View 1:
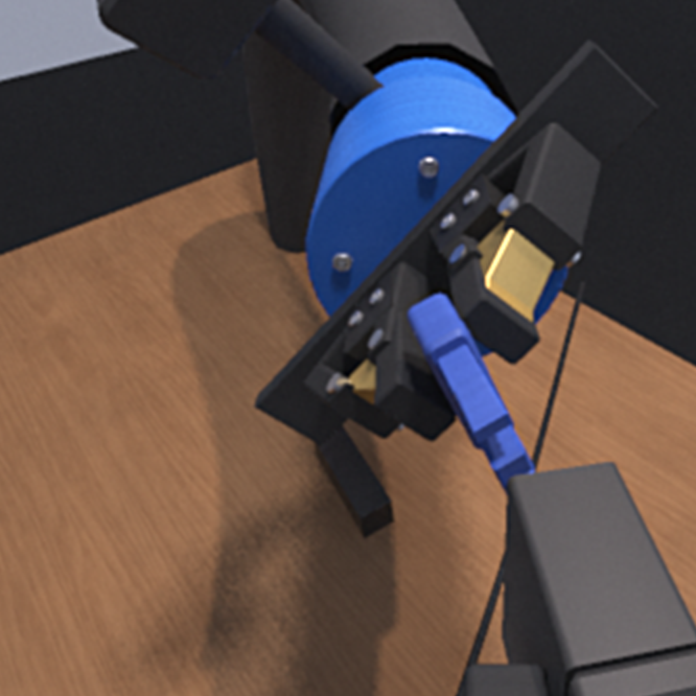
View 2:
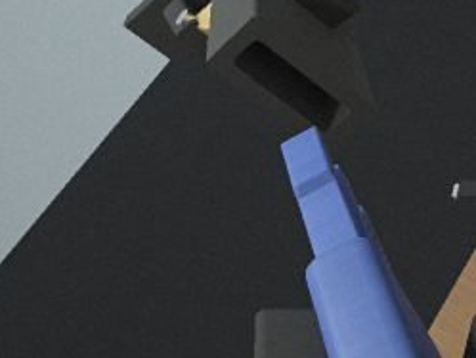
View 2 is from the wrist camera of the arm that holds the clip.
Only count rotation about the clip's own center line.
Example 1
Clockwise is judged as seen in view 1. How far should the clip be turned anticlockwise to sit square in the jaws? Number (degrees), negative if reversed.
26.1

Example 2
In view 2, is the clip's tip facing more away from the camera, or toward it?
Away

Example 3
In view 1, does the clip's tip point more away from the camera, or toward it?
Toward
